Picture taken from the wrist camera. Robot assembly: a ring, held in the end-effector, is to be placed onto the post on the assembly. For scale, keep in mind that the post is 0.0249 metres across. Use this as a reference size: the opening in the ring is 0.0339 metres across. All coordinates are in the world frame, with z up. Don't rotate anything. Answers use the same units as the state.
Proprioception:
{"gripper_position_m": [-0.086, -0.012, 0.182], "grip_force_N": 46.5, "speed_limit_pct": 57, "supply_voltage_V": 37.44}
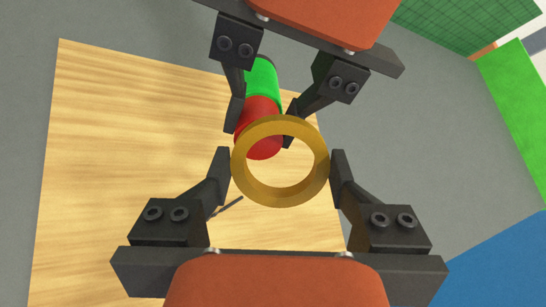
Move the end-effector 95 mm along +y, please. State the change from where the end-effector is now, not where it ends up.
[0.000, 0.095, 0.000]
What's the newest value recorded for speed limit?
57%
